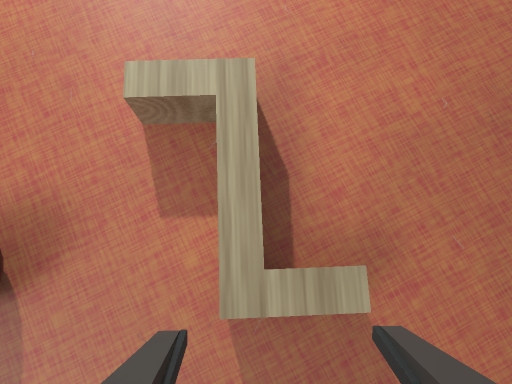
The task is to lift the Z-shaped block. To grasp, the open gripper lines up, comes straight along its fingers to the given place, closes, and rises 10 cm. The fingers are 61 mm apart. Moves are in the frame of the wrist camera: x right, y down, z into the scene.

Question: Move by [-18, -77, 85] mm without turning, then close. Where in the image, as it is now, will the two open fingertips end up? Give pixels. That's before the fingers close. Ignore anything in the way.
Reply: [185, 141] and [291, 140]

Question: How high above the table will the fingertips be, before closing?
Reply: 14 mm

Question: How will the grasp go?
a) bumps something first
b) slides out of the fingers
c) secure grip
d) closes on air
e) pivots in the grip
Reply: c

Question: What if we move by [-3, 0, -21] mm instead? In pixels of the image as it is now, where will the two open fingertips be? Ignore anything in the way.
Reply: [162, 367] and [386, 362]
